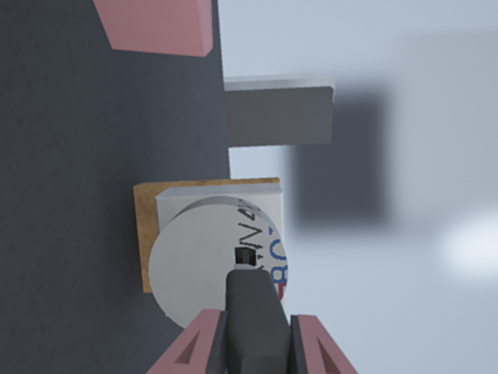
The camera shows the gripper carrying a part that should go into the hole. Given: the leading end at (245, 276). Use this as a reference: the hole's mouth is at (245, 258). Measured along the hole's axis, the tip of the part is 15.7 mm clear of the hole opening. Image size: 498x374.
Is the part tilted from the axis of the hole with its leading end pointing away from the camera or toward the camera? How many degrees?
away, 0.5 deg

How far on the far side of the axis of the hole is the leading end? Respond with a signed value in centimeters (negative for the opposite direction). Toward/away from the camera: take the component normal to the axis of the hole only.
0.0

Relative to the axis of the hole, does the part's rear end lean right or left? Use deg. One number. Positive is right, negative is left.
+5.0

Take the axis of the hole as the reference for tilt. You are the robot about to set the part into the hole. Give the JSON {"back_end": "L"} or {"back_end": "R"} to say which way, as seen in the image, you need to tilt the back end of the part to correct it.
{"back_end": "L"}

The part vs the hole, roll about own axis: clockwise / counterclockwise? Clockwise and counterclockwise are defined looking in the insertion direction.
clockwise

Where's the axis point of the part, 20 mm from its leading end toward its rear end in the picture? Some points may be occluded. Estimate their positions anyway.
(250, 307)

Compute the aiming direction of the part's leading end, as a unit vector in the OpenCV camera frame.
[-0.08, -0.15, 0.99]

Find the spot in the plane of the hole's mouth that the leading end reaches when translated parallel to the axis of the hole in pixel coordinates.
(245, 258)
